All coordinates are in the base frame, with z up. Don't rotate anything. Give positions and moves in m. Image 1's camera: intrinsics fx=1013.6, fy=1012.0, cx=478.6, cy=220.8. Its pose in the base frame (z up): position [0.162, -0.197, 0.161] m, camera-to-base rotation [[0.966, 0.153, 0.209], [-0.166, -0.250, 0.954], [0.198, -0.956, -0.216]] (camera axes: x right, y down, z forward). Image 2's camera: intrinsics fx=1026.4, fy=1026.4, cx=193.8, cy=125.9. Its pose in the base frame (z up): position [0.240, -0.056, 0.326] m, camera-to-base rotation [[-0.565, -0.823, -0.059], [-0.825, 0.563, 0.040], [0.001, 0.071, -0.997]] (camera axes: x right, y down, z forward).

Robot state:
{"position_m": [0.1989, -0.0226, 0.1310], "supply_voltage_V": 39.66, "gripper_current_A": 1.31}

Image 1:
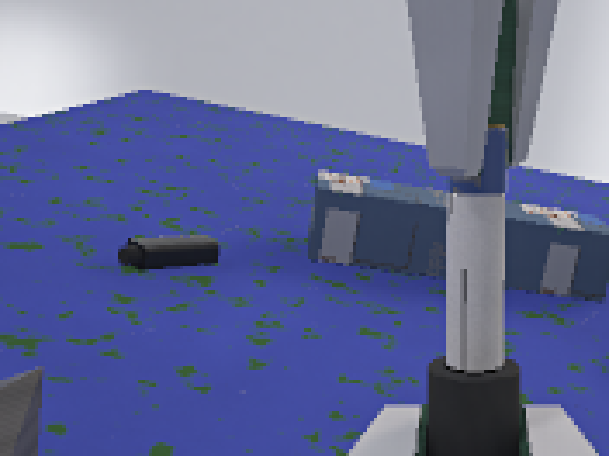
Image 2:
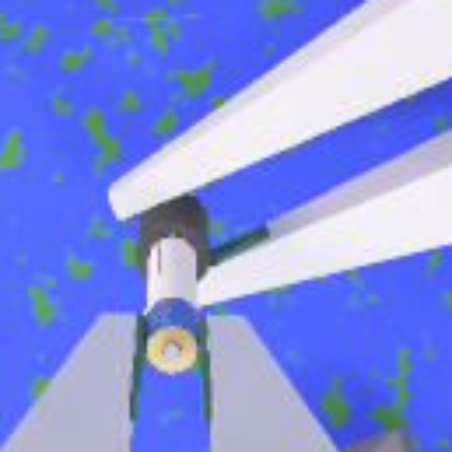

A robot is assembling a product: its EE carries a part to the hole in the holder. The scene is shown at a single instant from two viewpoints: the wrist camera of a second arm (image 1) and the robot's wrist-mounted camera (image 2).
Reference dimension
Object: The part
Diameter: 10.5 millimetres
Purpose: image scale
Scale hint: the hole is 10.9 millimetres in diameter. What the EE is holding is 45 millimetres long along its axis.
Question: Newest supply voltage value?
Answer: 39.66 V
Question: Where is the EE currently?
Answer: [0.1989, -0.0226, 0.1310]
